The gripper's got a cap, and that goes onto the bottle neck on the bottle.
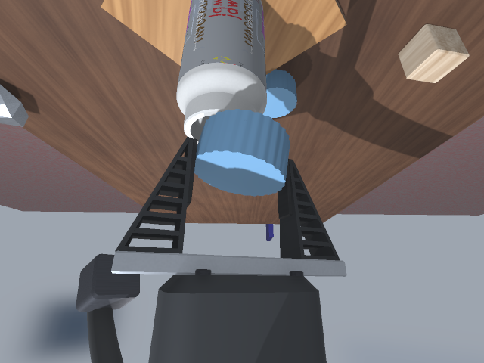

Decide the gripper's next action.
Tilt the cap's rear end 10° to the right and 3° away from the viewer, pivoting on its leading end. Move the cap 12 mm to the left and 2 mm away from the viewer. Then slide it straight on.
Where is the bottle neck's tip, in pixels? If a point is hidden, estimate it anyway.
[220, 133]
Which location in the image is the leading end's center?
[246, 139]
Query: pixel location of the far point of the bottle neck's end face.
[221, 150]
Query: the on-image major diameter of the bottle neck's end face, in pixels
70
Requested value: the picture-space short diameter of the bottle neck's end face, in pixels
38
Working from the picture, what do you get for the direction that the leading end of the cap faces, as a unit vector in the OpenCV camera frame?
[0.19, -0.87, 0.45]
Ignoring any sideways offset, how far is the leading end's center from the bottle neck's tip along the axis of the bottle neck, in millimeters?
4 mm
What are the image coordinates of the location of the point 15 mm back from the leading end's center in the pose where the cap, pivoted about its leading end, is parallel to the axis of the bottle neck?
[245, 168]
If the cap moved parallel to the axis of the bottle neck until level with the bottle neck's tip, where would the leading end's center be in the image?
[246, 132]
